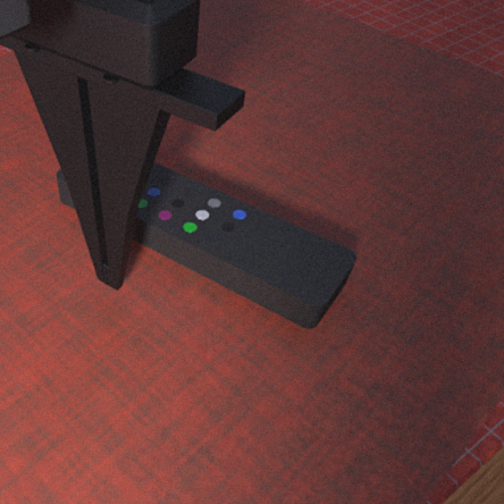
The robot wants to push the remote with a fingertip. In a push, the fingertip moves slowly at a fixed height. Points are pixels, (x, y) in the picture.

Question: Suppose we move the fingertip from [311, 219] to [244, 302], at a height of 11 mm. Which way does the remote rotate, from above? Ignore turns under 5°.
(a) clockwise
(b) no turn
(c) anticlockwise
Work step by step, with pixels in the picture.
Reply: In the picture, it goes mostly down.
The center of mass is at [195, 224].
The push's line passes right of the center of mass.
Pushing down, right of the center of mass, turns it clockwise.
Answer: a
